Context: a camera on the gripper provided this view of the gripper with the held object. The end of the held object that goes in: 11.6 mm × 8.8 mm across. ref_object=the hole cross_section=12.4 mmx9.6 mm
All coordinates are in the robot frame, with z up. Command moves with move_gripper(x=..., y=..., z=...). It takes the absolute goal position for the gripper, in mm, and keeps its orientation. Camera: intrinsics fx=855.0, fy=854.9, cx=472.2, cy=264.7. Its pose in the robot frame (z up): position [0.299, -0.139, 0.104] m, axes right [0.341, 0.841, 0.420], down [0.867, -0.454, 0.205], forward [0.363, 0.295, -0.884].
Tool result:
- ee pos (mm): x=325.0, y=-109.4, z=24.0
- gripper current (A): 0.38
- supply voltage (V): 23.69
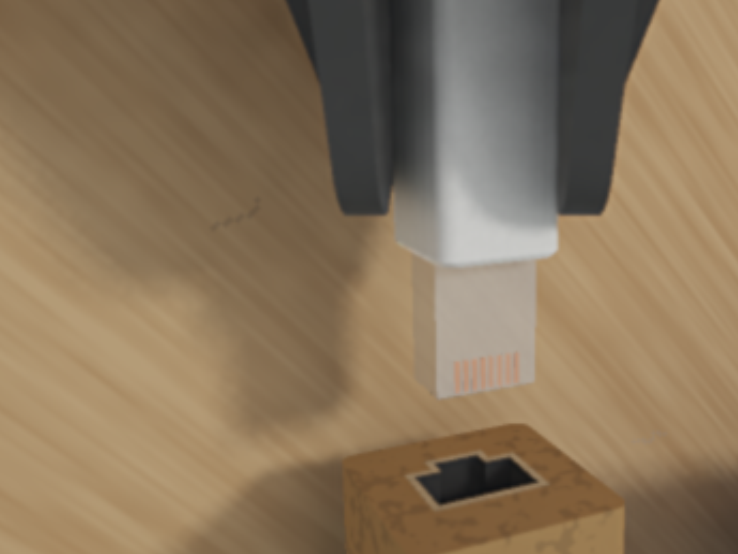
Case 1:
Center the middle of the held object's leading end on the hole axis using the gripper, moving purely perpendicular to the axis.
move_gripper(x=325.1, y=-109.2, z=24.0)
